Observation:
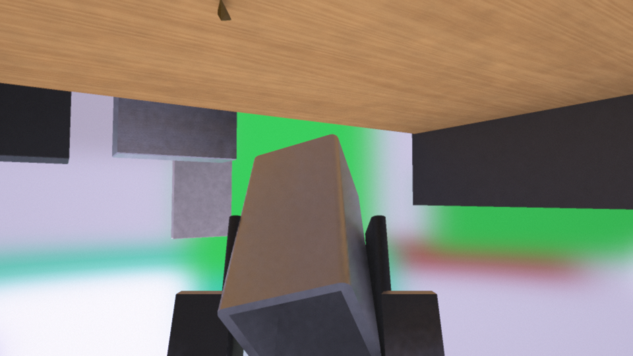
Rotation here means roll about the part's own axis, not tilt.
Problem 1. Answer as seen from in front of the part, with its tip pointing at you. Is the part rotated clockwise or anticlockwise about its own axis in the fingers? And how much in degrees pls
Clockwise, 18.6°
